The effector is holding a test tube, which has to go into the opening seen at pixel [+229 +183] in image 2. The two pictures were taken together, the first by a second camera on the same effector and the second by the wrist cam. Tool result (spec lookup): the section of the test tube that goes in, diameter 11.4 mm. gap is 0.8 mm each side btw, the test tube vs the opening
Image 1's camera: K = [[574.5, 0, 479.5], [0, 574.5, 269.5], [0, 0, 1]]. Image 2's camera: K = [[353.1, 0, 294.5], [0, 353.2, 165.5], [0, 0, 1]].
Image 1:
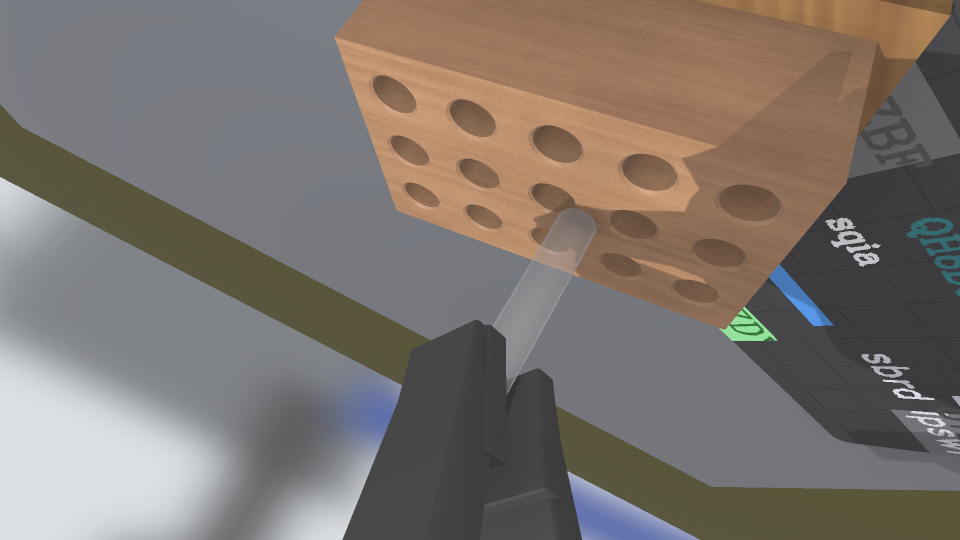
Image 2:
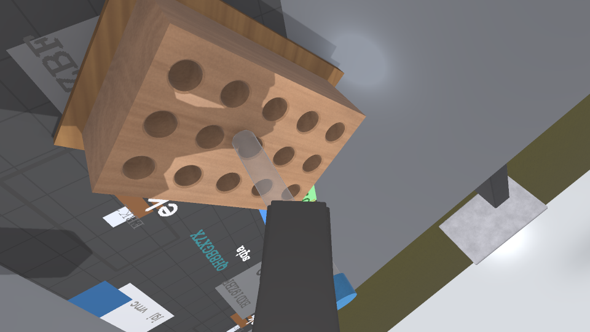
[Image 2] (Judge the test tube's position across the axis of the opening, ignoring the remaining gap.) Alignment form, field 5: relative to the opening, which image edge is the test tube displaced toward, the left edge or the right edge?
Right edge

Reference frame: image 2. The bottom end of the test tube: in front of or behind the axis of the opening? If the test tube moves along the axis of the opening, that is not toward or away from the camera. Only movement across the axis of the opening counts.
In front

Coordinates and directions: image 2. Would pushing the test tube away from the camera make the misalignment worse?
No

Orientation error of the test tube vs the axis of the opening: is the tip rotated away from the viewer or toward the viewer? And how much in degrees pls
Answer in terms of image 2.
Toward, 6°
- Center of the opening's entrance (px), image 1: (556, 147)
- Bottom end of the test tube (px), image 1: (578, 221)
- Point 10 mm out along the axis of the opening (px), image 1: (540, 177)
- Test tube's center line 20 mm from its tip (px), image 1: (548, 273)
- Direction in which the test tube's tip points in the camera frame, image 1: [0.48, -0.75, 0.45]
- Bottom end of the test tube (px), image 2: (242, 138)
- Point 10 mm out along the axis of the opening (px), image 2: (236, 196)
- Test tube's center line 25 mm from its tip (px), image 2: (264, 176)
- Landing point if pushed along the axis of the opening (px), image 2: (241, 137)
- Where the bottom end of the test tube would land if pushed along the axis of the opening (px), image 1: (579, 219)

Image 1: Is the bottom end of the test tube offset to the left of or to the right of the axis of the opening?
Right

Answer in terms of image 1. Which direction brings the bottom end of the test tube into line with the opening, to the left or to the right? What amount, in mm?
Left, 13.8 mm
